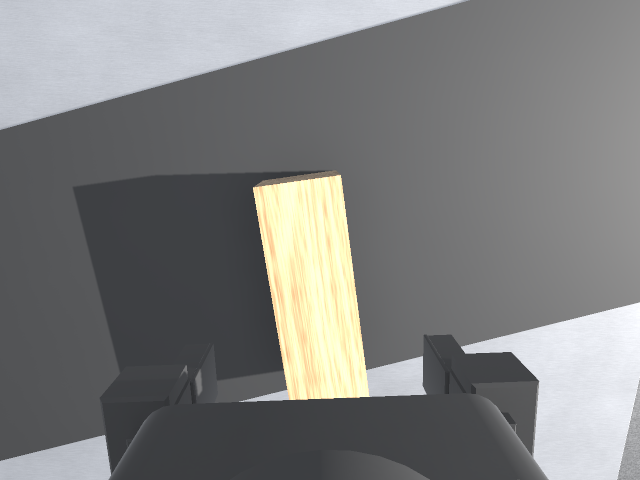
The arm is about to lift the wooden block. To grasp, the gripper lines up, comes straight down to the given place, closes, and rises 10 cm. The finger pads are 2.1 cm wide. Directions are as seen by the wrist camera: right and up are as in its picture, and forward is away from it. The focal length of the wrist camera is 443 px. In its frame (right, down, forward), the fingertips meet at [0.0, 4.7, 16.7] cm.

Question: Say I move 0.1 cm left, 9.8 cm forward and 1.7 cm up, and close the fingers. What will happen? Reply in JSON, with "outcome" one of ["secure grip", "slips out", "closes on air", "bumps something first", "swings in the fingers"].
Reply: {"outcome": "secure grip"}
